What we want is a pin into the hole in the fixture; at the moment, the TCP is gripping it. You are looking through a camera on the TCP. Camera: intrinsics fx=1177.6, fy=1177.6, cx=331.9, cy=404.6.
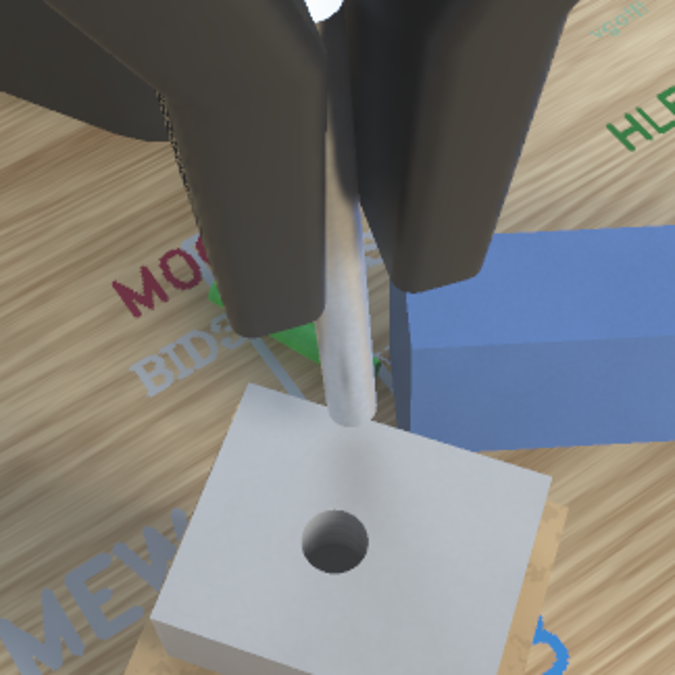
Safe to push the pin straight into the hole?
Not yet. Tilt the pin's tail end 5° right and 6° towards the camera, pivoting on its tip. Move the pin 1 mm left and 14 mm towards the camera. Then slide it straight in.

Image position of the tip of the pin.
[351, 406]

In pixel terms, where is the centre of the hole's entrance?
[334, 541]

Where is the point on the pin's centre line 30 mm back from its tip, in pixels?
[330, 223]

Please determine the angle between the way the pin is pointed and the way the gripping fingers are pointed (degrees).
9°

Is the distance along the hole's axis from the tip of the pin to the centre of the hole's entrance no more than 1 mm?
no

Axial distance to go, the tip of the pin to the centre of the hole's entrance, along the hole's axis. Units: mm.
4 mm

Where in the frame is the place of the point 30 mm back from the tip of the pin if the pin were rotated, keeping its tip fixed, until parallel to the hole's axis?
[359, 252]

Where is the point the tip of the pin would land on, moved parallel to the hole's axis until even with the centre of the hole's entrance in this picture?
[351, 422]

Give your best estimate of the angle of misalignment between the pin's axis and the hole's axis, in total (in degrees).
8°
